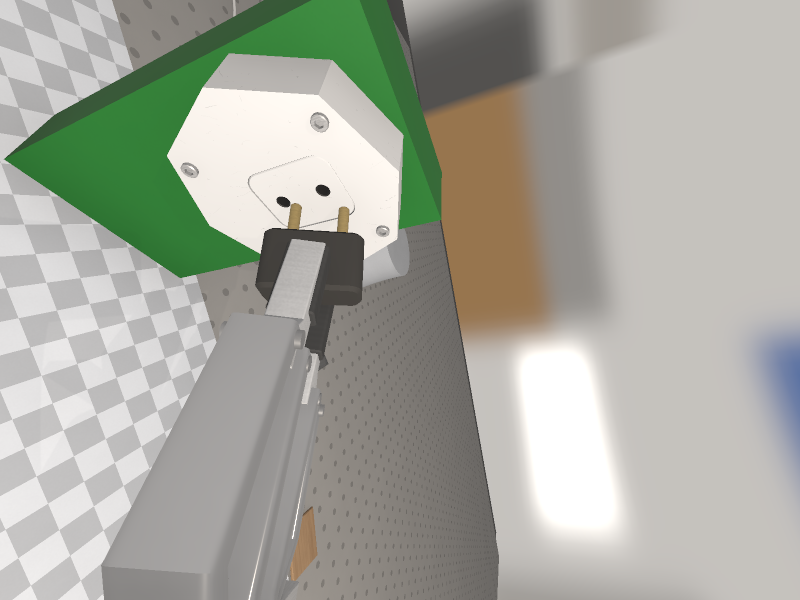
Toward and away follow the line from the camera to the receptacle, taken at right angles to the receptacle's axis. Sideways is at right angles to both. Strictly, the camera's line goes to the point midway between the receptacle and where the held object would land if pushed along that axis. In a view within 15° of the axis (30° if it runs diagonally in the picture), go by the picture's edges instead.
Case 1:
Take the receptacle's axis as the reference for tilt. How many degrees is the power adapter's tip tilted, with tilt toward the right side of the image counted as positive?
-8°

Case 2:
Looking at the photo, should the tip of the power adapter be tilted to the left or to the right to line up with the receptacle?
To the right.

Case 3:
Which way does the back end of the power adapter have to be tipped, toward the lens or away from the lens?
Toward the lens

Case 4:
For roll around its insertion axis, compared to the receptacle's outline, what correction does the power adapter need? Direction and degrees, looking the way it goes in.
Counterclockwise 27°

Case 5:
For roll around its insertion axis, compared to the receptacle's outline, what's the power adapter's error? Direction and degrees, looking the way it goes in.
Clockwise 27°

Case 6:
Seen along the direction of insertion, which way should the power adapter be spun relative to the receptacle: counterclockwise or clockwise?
It should be spun counterclockwise.

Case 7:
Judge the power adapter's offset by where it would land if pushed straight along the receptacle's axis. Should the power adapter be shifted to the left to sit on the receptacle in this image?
Yes

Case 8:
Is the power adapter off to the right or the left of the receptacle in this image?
The right
